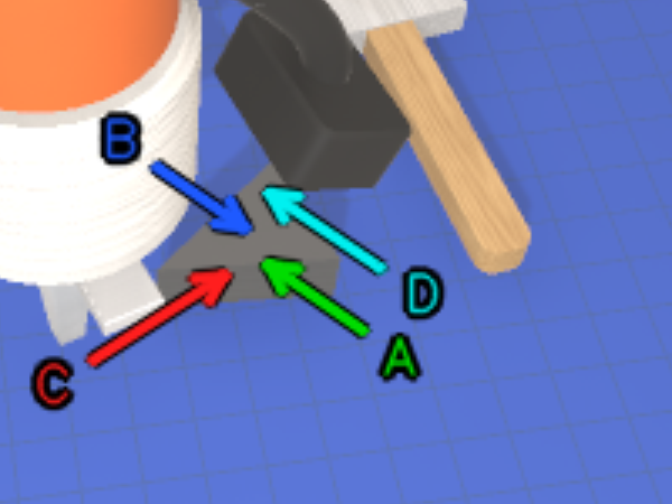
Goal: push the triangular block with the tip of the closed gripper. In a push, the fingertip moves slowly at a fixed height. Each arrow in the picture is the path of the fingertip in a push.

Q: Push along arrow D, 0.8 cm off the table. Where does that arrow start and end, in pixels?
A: From [381, 268] to [269, 193]

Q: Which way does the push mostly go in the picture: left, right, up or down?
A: left

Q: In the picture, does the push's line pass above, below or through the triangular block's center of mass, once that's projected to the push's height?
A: Above it

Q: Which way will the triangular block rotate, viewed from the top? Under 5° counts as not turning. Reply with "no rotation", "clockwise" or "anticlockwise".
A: anticlockwise
